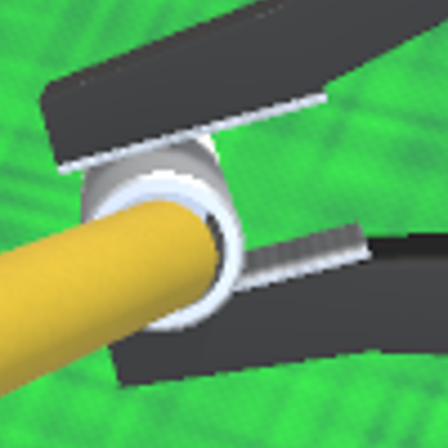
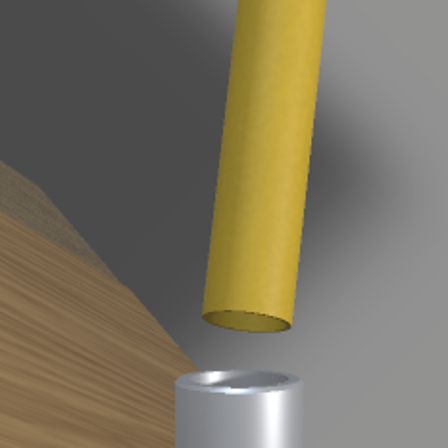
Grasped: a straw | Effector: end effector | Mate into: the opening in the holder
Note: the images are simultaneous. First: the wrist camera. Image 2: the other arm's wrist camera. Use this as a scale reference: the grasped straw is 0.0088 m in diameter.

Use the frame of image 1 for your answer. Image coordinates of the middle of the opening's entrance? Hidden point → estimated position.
(161, 253)
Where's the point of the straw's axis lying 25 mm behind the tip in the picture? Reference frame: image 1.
(42, 306)
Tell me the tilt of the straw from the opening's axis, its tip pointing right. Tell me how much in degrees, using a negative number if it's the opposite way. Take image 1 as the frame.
20
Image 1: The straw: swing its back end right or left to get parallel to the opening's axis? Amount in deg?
right, 20°
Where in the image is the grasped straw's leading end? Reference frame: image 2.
(246, 321)
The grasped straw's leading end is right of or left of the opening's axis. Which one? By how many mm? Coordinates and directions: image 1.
left, 0.3 mm
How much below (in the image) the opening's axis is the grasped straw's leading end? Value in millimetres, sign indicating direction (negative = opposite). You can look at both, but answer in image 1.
-0.7
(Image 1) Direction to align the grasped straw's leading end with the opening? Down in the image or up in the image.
down
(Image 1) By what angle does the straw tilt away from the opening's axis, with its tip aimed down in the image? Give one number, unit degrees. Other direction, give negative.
0
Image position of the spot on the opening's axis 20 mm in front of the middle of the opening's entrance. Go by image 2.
(239, 169)
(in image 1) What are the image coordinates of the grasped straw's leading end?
(159, 256)
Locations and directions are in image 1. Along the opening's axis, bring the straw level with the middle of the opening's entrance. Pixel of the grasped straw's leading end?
(158, 244)
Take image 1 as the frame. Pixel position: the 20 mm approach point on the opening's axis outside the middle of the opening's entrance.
(167, 299)
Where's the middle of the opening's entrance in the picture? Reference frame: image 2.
(239, 378)
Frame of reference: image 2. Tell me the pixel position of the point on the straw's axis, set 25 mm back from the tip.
(273, 76)
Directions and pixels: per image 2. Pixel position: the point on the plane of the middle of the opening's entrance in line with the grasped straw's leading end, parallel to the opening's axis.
(246, 378)
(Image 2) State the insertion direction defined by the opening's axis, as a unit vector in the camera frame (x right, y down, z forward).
[0.00, 0.97, 0.23]
